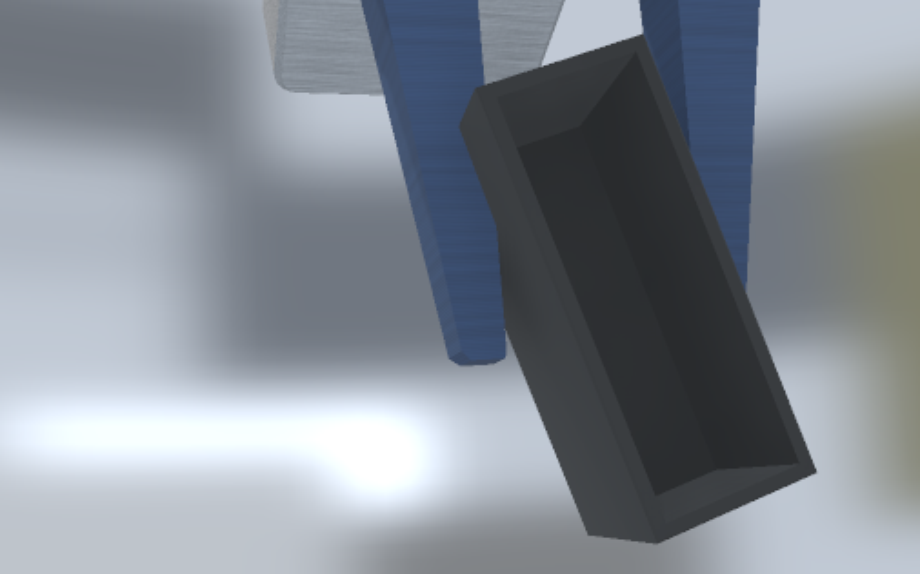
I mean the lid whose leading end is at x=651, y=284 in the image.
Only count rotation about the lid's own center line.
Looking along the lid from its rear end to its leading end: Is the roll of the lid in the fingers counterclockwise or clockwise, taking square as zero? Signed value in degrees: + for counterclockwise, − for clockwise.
-17
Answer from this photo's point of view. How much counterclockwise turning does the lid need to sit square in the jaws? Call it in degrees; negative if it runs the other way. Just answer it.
-17
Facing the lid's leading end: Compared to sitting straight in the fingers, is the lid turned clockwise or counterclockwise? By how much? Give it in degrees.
17 deg counterclockwise
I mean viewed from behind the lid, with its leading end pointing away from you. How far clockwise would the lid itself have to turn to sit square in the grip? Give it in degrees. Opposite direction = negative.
-17
